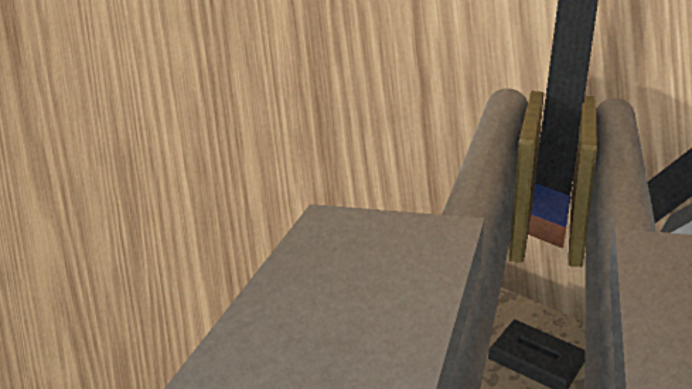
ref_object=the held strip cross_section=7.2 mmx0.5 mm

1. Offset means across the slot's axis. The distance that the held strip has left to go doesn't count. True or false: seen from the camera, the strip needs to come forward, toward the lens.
True

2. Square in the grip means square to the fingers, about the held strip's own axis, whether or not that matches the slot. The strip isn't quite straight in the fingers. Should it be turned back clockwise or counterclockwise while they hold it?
It should be turned back counterclockwise, 25.4 degrees.

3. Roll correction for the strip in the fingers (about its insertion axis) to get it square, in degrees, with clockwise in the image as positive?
-25.4°

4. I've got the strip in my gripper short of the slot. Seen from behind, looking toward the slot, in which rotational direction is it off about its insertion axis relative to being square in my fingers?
Clockwise

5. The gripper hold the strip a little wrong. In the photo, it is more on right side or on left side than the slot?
Left side
